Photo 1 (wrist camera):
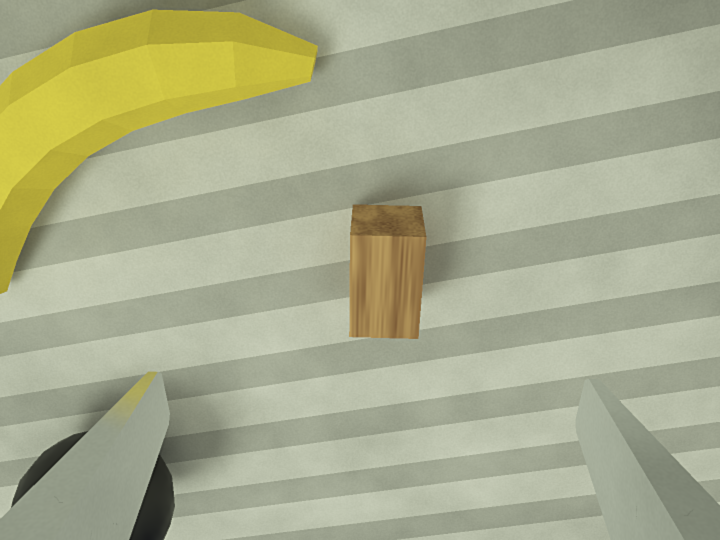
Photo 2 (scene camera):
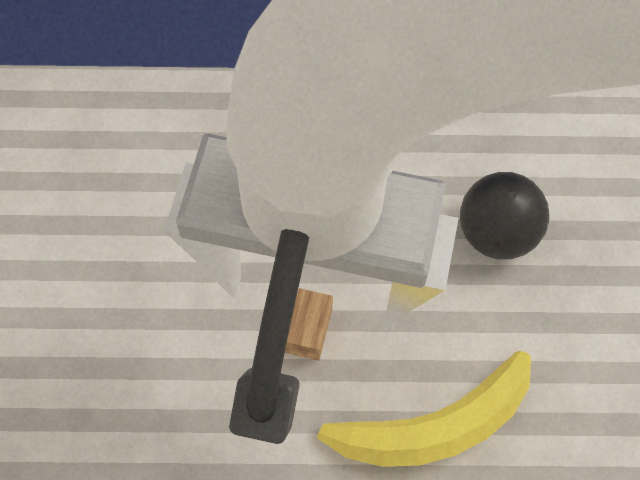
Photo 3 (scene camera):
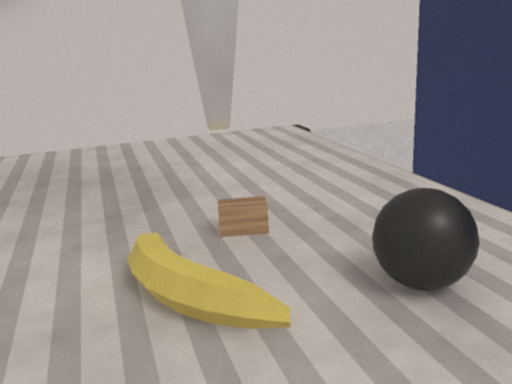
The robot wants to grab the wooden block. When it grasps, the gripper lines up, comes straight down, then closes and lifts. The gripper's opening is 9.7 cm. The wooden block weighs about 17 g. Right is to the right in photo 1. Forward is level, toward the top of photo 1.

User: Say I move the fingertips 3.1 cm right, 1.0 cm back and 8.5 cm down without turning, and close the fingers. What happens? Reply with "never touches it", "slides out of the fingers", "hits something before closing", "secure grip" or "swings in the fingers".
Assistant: secure grip

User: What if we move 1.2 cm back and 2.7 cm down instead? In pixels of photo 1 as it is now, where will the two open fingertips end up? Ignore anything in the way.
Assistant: (201, 363) and (544, 369)

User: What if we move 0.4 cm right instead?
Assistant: (183, 393) and (598, 401)

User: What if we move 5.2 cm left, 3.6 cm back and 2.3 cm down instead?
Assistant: (36, 430) and (358, 436)

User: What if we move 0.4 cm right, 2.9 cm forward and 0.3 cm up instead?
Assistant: (160, 297) and (630, 303)

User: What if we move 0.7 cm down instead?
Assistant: (174, 373) and (571, 380)

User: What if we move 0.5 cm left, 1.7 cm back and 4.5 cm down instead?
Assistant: (203, 338) and (513, 343)

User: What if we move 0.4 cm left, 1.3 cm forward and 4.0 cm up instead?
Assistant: (54, 494) and (639, 506)
